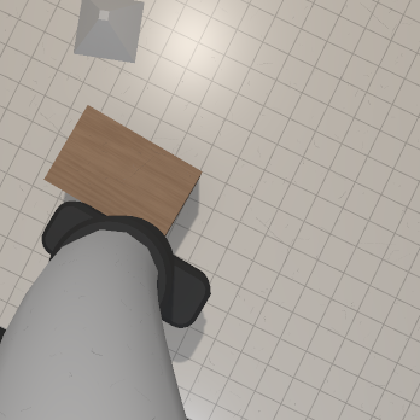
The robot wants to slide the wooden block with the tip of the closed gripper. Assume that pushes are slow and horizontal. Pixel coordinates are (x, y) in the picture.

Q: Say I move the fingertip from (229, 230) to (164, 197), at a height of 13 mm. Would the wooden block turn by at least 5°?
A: No
